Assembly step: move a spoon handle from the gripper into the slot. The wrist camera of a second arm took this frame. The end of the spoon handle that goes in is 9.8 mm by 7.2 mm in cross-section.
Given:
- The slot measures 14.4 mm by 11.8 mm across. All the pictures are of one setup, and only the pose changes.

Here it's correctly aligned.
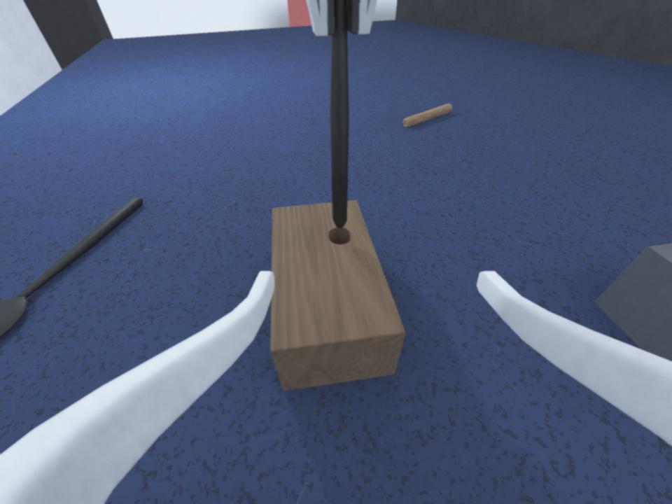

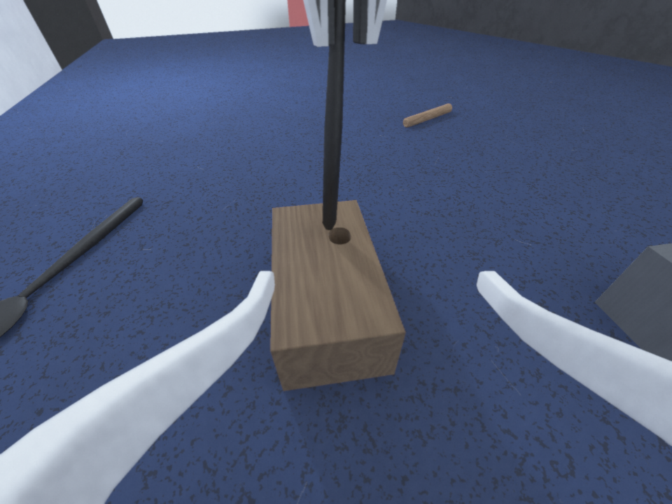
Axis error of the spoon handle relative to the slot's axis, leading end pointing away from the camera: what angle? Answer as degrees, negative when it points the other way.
1

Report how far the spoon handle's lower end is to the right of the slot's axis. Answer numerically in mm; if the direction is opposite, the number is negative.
-5.5

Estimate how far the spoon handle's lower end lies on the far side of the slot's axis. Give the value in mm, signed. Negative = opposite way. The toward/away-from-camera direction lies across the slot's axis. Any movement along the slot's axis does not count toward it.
2.4

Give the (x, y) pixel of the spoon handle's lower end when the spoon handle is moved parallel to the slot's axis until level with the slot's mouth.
(329, 232)

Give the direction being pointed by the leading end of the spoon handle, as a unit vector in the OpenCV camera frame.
[-0.04, 0.72, 0.69]

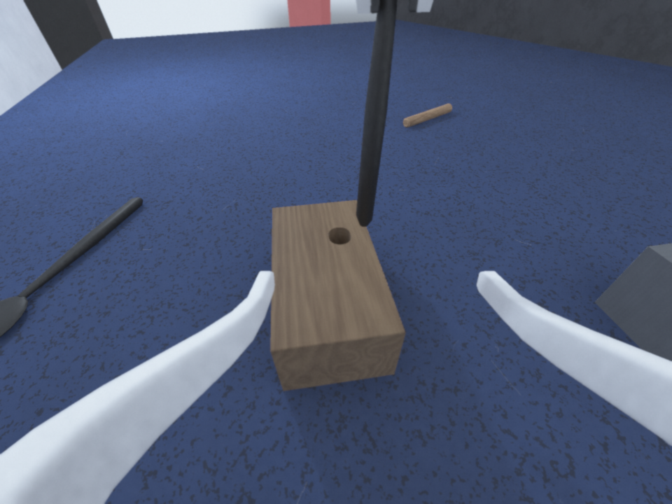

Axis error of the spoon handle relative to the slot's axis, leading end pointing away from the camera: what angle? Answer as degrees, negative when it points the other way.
1

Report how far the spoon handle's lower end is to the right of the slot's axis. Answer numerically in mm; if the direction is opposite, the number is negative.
11.9

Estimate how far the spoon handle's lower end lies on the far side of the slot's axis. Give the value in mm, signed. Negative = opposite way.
-5.6

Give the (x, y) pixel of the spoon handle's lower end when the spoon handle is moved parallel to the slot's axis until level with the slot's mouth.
(362, 243)

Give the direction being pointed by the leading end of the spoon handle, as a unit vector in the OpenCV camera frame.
[-0.01, 0.72, 0.70]

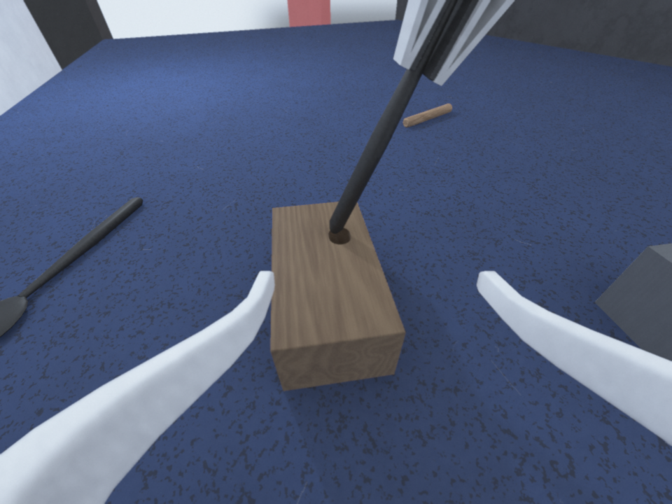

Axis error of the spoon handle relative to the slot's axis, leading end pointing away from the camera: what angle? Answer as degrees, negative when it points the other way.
-2

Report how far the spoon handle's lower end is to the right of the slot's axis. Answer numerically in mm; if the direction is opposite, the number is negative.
-3.4

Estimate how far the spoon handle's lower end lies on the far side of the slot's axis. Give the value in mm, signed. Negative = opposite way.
3.4

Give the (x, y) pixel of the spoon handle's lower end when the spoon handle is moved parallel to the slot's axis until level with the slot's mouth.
(333, 231)

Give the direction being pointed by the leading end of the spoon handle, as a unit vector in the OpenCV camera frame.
[-0.38, 0.70, 0.61]

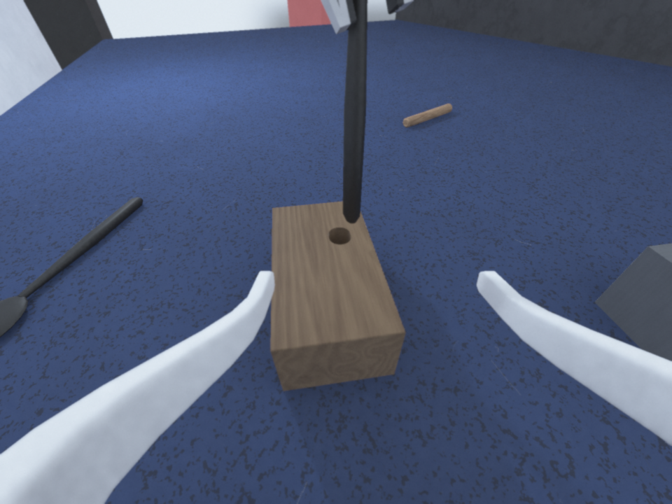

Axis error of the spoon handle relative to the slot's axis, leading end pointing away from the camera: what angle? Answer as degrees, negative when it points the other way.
-3

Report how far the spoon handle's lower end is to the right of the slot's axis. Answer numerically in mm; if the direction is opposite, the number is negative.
5.9

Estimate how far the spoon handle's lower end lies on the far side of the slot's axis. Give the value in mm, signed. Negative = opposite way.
1.0

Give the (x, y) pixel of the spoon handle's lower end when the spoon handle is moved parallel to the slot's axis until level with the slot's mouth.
(350, 234)

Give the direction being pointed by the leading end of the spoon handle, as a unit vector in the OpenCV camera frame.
[0.01, 0.76, 0.65]

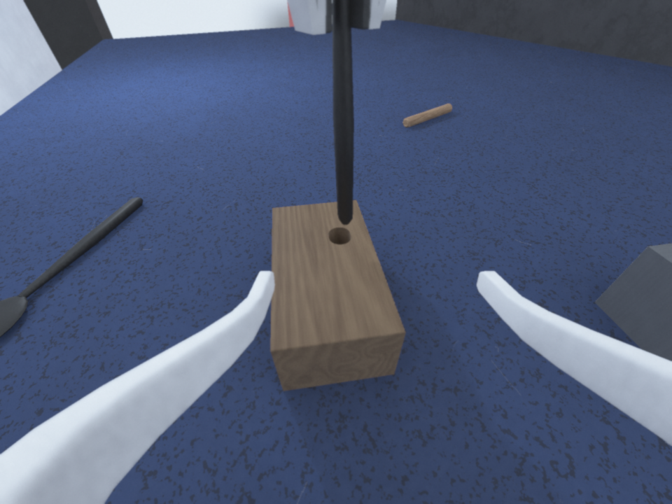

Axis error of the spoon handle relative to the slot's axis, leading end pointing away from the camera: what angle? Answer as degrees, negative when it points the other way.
10

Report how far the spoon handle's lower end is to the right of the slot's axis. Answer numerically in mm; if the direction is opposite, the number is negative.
2.8

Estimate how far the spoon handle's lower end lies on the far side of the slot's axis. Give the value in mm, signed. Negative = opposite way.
-2.3

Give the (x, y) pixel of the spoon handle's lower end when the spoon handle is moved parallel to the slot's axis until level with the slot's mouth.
(344, 238)

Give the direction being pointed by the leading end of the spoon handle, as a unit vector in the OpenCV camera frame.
[0.05, 0.60, 0.80]

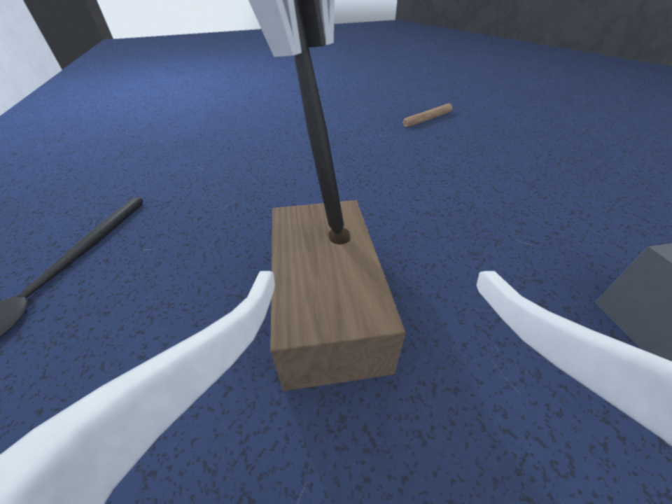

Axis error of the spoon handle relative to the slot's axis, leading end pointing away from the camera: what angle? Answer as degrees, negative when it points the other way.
-3

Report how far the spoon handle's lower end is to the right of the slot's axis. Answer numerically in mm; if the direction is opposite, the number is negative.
-1.2

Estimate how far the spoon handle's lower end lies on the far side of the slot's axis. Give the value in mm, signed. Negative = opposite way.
0.6

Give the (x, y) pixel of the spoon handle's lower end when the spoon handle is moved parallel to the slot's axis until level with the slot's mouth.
(337, 234)

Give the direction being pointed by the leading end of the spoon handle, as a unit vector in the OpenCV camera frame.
[0.17, 0.76, 0.63]

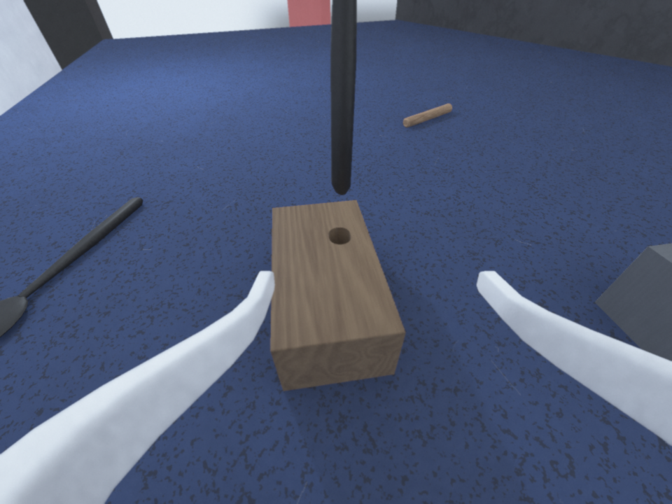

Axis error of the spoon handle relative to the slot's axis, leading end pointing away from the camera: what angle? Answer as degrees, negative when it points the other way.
2

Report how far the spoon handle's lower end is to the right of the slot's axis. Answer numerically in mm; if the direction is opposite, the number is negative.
0.6

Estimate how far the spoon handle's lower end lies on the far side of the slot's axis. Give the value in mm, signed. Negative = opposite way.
-2.3

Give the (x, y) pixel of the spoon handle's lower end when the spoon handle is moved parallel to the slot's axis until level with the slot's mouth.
(340, 238)

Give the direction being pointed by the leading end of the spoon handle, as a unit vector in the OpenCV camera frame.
[0.01, 0.71, 0.70]
